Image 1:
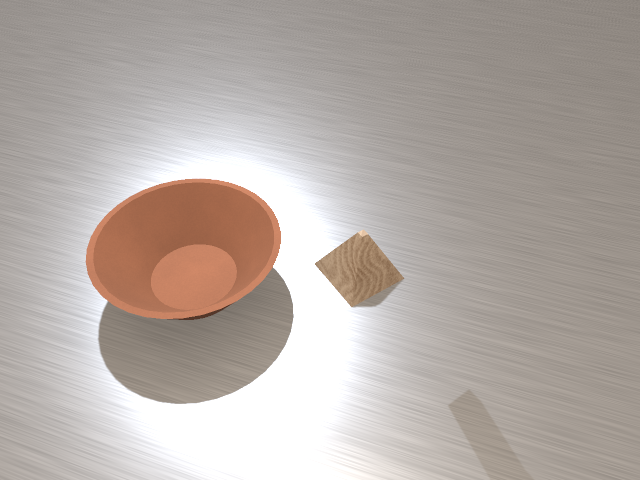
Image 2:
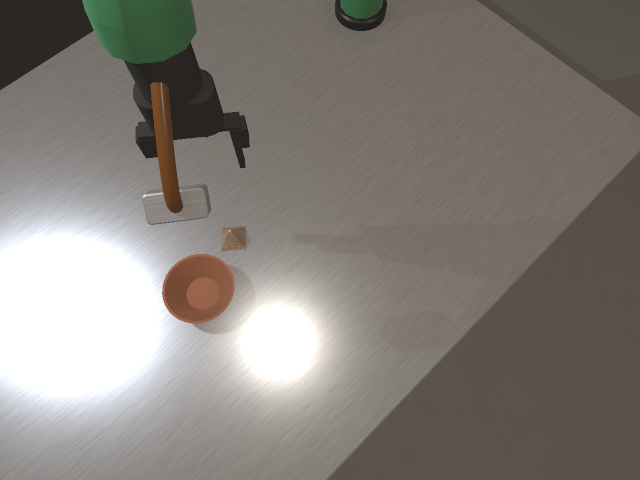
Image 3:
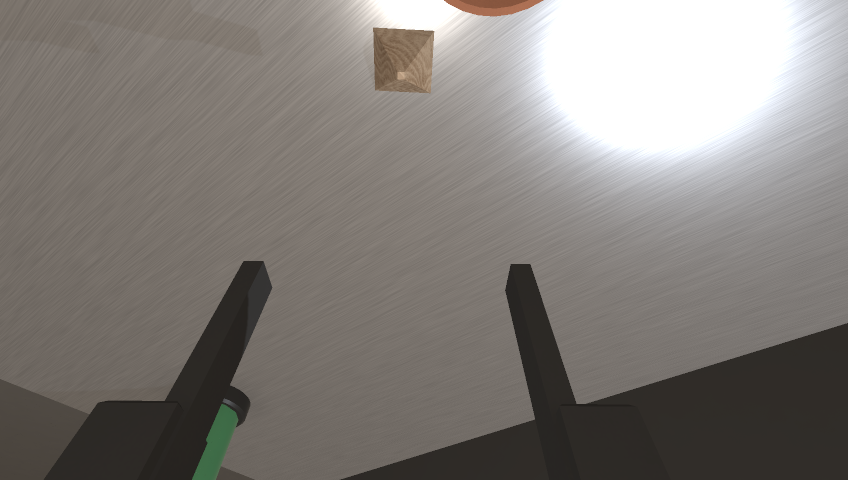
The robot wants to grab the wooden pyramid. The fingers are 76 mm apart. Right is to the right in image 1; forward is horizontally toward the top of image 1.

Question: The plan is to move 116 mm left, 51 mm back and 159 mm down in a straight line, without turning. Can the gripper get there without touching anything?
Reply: No.
